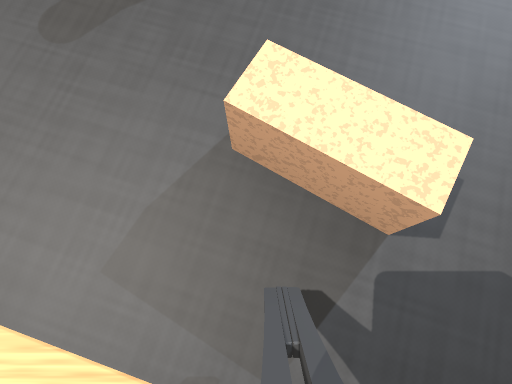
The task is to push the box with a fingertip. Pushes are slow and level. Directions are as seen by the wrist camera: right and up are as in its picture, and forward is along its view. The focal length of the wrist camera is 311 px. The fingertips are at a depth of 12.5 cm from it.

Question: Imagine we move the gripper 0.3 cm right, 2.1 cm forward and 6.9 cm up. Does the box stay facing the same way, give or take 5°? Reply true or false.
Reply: false

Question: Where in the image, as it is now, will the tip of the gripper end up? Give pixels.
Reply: [284, 129]

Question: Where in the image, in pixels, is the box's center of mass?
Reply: [332, 144]

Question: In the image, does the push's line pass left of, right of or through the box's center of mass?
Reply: Left of it
